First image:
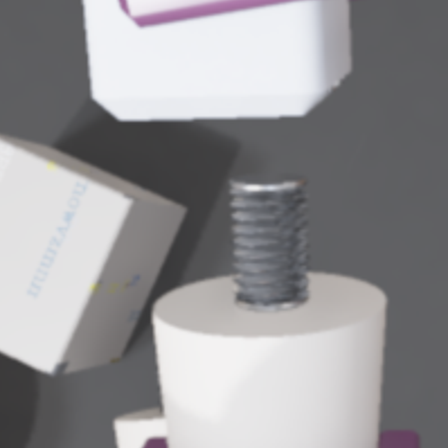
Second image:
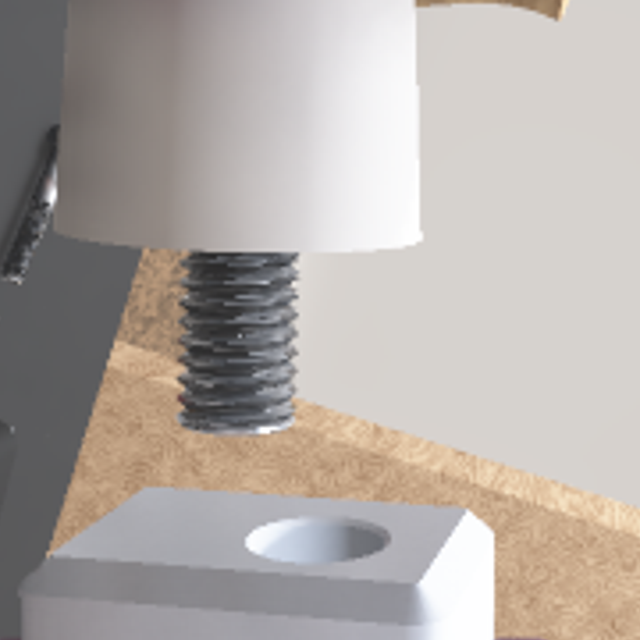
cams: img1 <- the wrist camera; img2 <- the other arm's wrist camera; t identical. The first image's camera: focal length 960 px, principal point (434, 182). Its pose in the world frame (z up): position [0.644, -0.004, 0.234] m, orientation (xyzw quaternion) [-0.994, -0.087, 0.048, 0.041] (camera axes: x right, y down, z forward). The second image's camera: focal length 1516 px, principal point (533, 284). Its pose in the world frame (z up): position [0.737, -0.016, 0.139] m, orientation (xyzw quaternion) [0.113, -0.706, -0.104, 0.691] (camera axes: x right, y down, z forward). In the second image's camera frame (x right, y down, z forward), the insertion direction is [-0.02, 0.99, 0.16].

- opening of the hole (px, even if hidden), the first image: (242, 106)
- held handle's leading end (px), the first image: (268, 178)
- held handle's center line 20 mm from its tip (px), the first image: (272, 331)
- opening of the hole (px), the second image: (319, 539)
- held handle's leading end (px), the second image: (236, 422)
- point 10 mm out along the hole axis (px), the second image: (319, 423)
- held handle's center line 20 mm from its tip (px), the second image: (241, 181)
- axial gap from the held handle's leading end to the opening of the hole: 10.0 mm
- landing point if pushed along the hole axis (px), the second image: (237, 538)
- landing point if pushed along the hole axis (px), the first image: (264, 99)

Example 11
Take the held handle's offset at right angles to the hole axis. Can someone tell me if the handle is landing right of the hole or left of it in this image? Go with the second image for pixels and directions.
It's landing left of it.

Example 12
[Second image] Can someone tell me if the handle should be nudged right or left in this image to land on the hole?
It should be nudged right.

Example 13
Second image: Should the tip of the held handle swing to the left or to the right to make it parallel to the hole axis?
right

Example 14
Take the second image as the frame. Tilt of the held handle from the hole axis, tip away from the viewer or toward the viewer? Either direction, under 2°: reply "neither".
neither

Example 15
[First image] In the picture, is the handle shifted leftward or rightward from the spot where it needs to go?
It's shifted rightward.

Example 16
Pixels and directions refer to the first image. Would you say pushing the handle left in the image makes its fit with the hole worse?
No
